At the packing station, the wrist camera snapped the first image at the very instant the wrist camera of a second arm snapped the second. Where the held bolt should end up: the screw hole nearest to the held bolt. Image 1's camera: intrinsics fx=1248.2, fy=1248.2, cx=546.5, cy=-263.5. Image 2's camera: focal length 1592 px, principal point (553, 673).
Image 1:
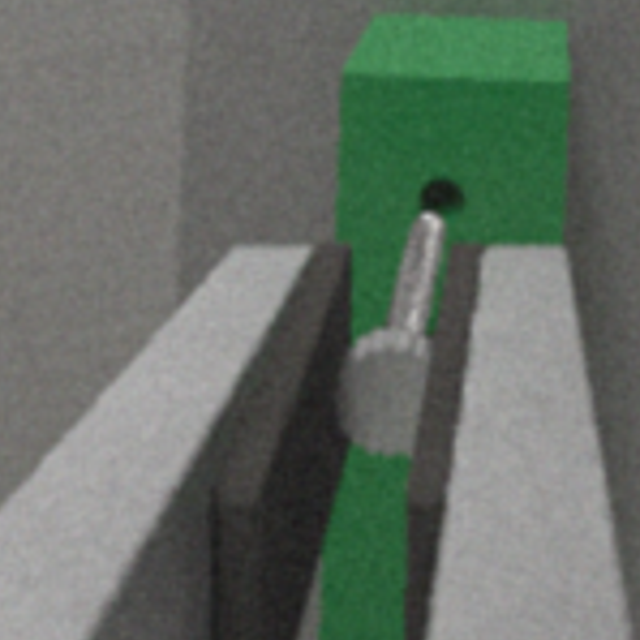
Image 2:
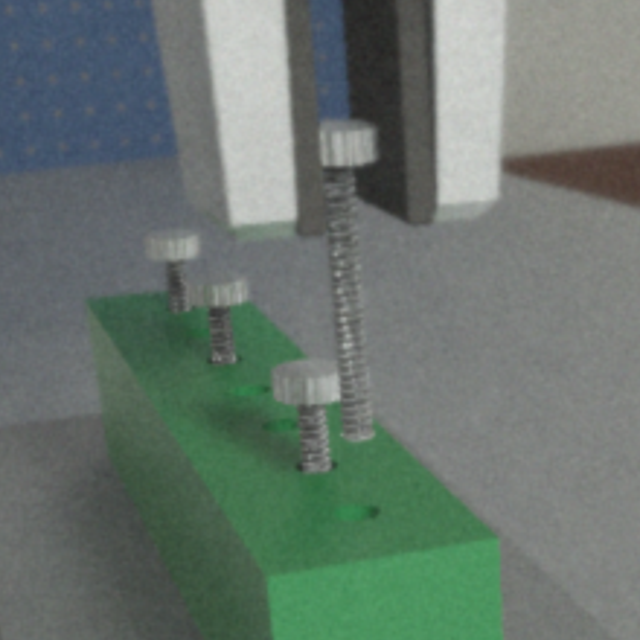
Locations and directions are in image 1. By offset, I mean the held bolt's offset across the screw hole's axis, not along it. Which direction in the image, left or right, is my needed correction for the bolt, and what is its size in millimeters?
Right, 0.6 mm
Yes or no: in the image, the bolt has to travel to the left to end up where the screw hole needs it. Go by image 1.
No
